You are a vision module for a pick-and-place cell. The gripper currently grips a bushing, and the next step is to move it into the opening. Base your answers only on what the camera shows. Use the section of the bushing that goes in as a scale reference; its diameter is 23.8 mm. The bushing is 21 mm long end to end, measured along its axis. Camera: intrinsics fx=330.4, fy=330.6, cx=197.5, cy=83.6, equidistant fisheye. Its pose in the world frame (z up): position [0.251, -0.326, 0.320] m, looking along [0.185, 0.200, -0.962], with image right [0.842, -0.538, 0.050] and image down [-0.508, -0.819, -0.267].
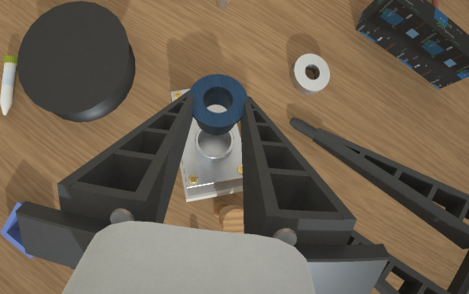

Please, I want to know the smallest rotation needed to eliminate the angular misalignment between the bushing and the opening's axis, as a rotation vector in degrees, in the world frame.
[0, 0, 0]

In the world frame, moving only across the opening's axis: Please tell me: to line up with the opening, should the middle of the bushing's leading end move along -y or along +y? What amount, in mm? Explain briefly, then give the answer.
Move right ≈ 0.7 mm, along [0.77, -0.63, 0.09]
Move farther from the camera ≈ 4.3 mm, along [0.63, 0.73, -0.27]
y: 0.7 × -0.63 + 4.3 × 0.73 = 2.7 mm
Final answer: +y, 2.7 mm

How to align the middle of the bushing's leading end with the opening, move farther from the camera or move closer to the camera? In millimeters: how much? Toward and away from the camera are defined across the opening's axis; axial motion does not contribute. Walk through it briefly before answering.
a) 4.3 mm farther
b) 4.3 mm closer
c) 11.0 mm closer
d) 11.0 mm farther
Leading end at (216, 116), opening at (214, 139)
Gap along the axis ≈ 46.8 mm
Pushed straight in, it lands at (212, 145)
Its miss has a component of 5.6 px closer to the camera
Scale that way ≈ 1.3 px/mm
Offset = 5.6 / 1.3 = 4.3 mm
Final answer: a

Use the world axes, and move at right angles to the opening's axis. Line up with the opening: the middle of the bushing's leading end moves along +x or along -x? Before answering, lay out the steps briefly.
Move right ≈ 0.7 mm, along [0.77, -0.63, 0.09]
Move farther from the camera ≈ 4.3 mm, along [0.63, 0.73, -0.27]
x: 0.7 × 0.77 + 4.3 × 0.63 = 3.2 mm
Final answer: +x

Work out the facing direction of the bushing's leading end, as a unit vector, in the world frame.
[-0.11, -0.26, -0.96]
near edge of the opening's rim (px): (212, 155)
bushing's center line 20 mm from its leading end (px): (217, 100)
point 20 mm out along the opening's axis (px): (215, 128)
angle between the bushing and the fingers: 46 degrees
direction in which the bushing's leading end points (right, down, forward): [0.00, 0.52, 0.85]
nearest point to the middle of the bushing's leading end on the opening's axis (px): (218, 110)
